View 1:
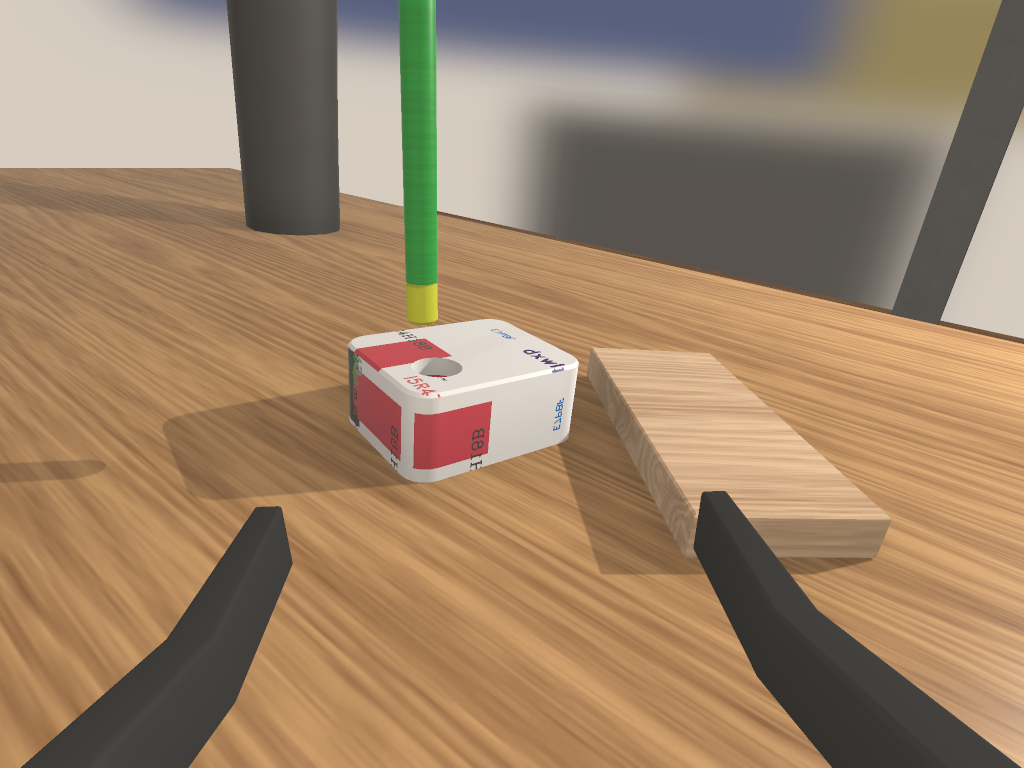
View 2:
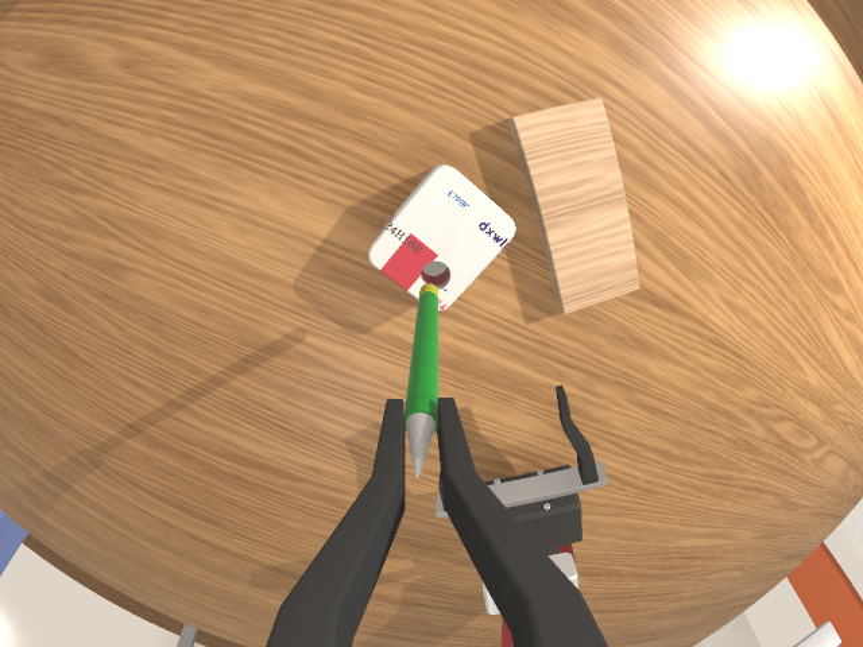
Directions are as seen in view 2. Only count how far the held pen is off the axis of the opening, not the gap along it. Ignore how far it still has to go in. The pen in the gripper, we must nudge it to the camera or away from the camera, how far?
To the camera, 3.0 mm.
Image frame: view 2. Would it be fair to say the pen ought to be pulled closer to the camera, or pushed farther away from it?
pulled
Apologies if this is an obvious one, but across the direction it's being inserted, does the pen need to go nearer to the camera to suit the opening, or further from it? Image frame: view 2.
nearer
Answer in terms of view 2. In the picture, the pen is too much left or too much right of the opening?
Too much left
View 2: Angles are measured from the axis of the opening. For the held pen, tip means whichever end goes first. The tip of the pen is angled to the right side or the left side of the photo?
It is angled to the right side.
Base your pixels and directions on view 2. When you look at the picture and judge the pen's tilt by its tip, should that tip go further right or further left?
The tip should go further left.
